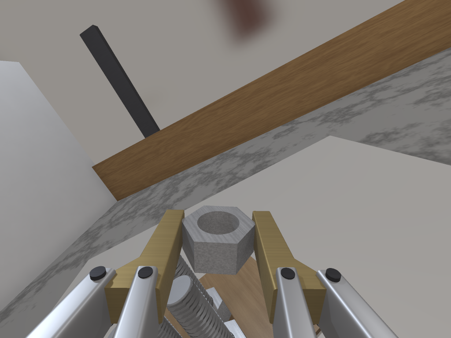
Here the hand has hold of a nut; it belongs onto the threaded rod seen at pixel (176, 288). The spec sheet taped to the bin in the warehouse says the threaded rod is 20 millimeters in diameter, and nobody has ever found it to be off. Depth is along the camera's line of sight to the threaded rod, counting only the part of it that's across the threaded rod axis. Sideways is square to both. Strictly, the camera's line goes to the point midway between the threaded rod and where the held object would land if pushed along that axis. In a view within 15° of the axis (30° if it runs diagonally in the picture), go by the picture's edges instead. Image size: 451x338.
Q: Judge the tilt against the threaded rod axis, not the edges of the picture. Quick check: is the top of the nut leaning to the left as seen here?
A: No.

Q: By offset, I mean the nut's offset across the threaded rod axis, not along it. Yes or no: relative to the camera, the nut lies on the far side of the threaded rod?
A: No

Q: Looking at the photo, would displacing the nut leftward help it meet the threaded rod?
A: Yes

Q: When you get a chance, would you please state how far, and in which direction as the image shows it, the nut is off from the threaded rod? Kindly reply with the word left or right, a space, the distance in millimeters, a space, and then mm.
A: right 28.5 mm
